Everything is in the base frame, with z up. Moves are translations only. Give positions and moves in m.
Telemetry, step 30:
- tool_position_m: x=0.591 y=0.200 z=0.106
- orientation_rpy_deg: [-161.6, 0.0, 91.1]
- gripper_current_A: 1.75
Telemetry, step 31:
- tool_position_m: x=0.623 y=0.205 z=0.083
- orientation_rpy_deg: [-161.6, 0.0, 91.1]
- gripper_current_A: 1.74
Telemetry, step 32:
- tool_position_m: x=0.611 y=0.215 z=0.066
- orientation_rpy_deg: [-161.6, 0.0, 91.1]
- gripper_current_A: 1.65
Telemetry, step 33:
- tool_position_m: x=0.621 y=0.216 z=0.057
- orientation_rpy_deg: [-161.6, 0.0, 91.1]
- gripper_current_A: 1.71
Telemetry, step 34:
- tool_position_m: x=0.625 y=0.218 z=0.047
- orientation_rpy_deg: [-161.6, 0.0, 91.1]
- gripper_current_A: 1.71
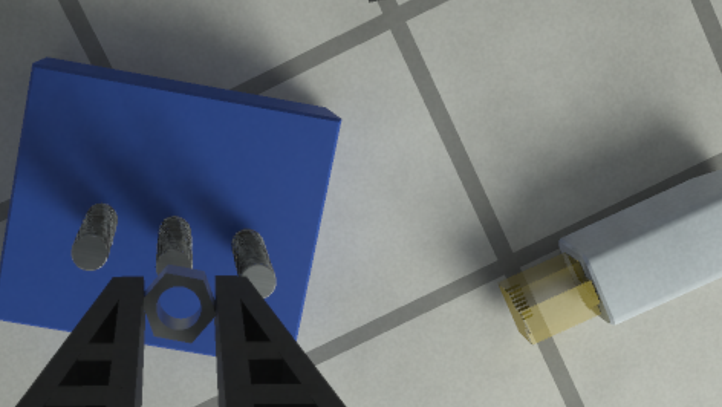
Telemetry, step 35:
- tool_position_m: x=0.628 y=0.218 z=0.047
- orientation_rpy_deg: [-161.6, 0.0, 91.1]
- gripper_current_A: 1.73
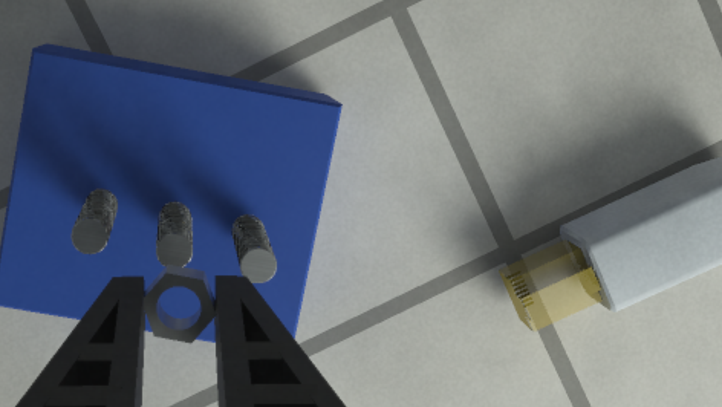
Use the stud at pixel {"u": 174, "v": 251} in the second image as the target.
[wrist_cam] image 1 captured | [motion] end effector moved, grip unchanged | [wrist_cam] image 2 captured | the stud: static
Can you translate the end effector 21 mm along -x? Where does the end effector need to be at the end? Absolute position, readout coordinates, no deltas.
x=0.607 y=0.218 z=0.047
